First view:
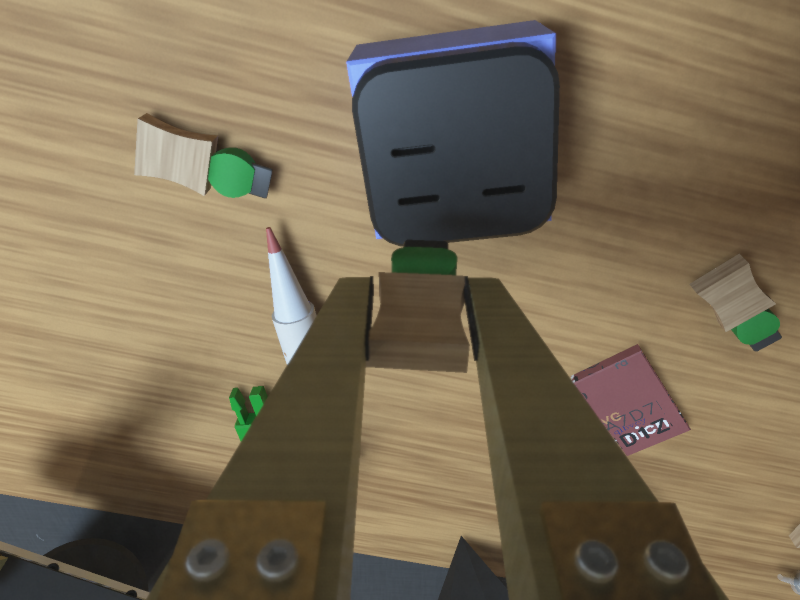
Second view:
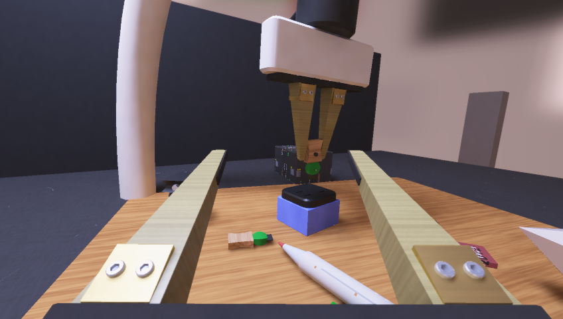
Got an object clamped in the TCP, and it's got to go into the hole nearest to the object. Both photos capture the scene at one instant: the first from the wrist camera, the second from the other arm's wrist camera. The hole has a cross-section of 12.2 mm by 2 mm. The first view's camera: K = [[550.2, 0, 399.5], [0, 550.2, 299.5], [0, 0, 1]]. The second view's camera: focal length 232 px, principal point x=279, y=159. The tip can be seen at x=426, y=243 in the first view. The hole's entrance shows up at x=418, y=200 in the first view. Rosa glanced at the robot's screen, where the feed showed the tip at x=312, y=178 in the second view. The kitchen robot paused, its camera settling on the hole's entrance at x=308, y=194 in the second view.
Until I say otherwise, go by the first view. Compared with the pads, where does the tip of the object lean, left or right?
right
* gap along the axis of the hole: 20 mm
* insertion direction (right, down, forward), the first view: [0.03, -0.54, 0.84]
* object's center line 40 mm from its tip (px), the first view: x=418, y=337
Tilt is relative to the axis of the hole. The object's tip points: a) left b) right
b
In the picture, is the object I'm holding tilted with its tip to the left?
No
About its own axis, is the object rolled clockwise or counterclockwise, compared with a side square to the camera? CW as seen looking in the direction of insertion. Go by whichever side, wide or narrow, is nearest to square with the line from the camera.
counterclockwise
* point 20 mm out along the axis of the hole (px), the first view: x=418, y=229
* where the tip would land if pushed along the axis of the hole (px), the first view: x=425, y=212
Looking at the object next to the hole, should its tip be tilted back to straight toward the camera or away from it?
Its tip should be tilted back away from the camera.
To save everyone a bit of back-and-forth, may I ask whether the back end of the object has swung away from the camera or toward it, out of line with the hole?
Away
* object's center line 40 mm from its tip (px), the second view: x=313, y=145
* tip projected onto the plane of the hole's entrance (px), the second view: x=311, y=195
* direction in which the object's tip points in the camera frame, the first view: [0.08, -0.58, 0.81]
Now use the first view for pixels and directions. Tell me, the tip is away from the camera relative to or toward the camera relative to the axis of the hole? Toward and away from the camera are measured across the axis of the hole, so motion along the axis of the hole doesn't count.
away
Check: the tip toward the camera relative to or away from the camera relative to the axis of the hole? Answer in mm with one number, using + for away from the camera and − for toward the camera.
4
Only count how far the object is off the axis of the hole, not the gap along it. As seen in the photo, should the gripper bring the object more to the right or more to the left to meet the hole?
It should bring it more to the left.
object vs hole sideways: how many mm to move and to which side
2 mm, left
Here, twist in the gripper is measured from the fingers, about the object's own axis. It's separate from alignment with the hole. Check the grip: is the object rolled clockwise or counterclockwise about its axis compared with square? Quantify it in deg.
0°
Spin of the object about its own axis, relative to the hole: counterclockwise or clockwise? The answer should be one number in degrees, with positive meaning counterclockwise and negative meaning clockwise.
-8
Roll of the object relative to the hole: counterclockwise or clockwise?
clockwise
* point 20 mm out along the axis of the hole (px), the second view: x=308, y=178
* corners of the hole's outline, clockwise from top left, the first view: x=398, y=199, x=438, y=194, x=439, y=201, x=399, y=205
